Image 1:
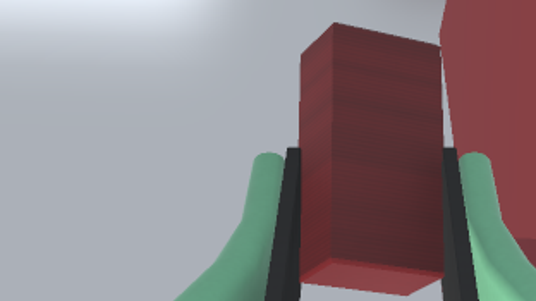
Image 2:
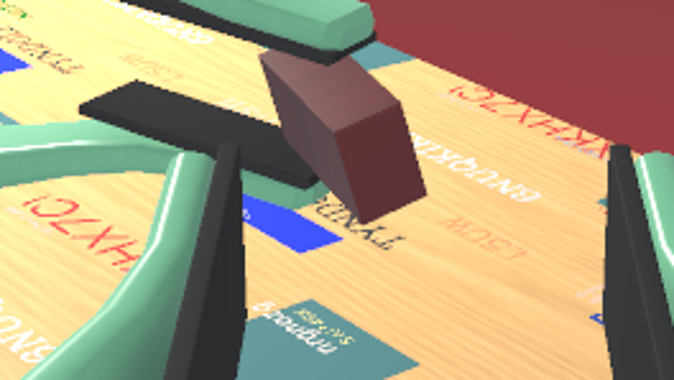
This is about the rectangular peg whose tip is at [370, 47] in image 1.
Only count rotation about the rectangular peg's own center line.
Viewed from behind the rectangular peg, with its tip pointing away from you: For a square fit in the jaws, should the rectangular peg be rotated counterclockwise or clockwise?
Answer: counterclockwise
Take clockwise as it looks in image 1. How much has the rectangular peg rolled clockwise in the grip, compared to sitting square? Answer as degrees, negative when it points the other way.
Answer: 26.4
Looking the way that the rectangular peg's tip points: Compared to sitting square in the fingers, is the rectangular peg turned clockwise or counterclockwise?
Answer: clockwise
